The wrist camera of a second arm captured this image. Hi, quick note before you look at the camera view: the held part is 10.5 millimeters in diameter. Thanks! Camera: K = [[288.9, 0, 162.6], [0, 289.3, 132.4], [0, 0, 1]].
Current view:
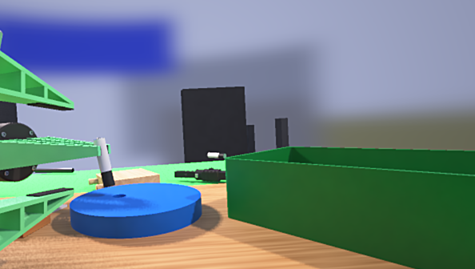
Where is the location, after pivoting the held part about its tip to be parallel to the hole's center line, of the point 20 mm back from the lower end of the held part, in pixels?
(108, 164)
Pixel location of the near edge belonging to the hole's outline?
(119, 197)
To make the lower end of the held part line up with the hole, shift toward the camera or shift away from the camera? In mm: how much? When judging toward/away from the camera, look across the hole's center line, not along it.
Hard to tell from this view: probably between 13 mm toward and 3 mm away. A closer look or another angle would help.
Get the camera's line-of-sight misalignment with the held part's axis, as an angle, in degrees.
86
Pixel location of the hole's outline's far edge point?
(119, 194)
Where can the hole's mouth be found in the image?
(119, 195)
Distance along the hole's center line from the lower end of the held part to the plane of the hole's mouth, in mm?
8 mm
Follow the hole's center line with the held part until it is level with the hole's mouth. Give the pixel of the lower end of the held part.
(110, 195)
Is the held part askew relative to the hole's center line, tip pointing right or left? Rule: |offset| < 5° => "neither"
right
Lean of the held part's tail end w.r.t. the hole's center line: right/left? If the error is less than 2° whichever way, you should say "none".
left
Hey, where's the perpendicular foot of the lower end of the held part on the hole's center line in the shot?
(118, 186)
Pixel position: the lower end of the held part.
(109, 186)
